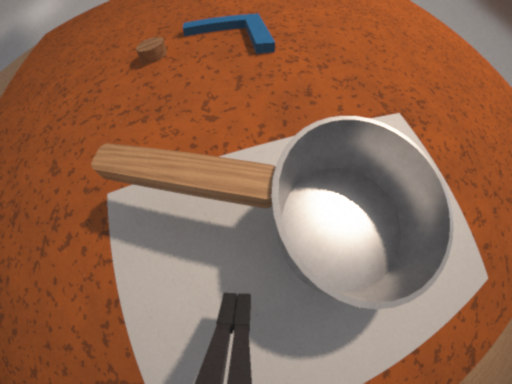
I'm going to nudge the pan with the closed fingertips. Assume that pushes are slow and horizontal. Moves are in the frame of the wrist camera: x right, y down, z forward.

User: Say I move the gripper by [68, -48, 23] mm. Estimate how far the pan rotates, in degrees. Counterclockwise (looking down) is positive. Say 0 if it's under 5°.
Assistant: 0

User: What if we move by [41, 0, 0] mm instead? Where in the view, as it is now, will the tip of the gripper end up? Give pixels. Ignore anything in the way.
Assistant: [308, 297]
